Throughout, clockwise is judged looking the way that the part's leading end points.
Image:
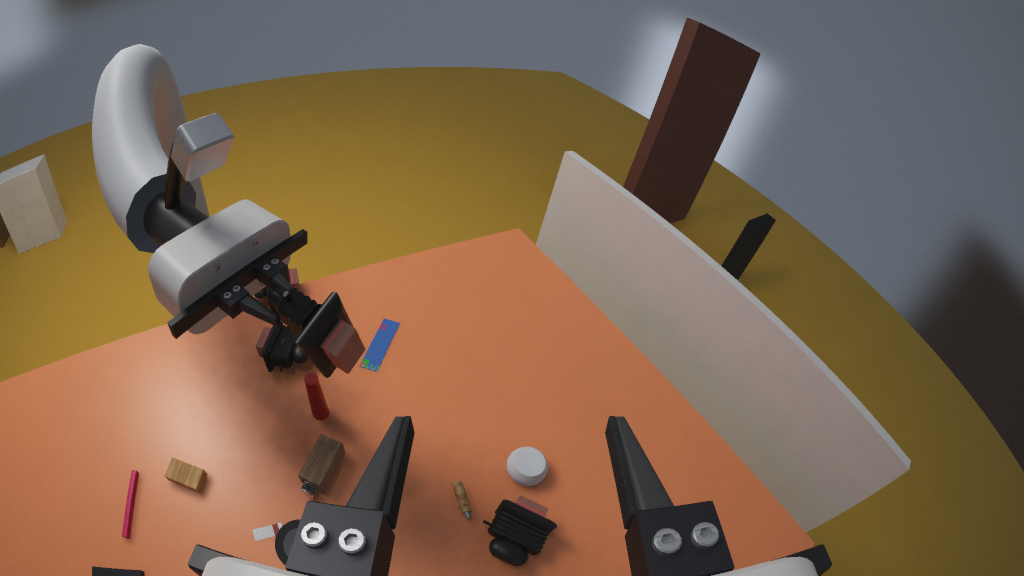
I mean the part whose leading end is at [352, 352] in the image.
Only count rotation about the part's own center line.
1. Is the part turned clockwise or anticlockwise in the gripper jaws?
clockwise
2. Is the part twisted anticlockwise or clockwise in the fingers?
clockwise
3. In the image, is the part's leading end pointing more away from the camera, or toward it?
toward
